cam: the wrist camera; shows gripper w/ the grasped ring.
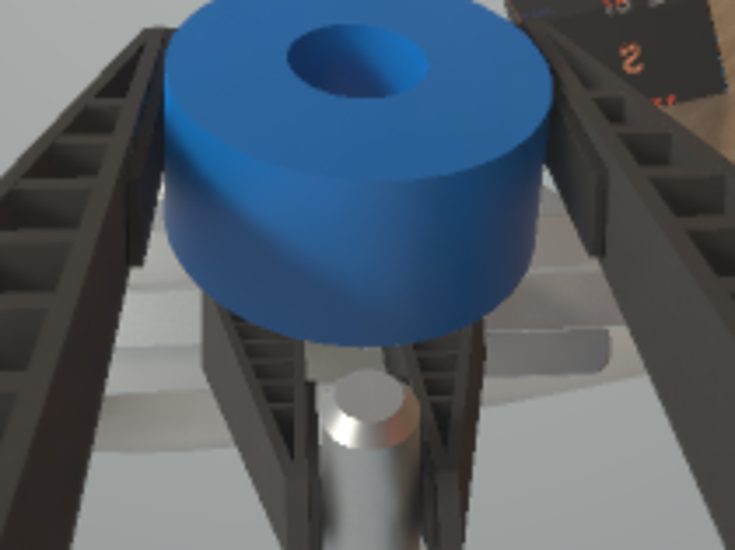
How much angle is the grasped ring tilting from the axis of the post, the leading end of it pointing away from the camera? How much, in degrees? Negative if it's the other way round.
5
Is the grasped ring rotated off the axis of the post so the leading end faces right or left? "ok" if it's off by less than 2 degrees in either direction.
left
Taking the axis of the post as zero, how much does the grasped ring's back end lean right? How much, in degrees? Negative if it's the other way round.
4
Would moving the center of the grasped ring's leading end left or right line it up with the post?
right
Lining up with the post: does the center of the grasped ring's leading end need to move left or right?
right
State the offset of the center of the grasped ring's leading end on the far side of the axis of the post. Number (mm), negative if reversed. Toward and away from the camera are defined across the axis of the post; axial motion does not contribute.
-5.3
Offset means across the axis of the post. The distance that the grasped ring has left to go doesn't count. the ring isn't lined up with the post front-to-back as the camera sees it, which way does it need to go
back, away from the camera
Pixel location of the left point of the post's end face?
(334, 395)
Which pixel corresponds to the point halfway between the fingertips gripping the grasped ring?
(345, 57)
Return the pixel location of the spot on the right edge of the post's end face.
(403, 394)
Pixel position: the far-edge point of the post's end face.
(368, 369)
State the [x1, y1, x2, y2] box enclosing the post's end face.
[334, 369, 403, 422]
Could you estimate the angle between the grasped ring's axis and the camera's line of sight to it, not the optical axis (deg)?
53 degrees
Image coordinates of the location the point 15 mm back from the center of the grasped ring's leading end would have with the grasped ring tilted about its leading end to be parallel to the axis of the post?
(345, 77)
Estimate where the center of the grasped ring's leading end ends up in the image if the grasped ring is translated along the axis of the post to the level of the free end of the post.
(353, 430)
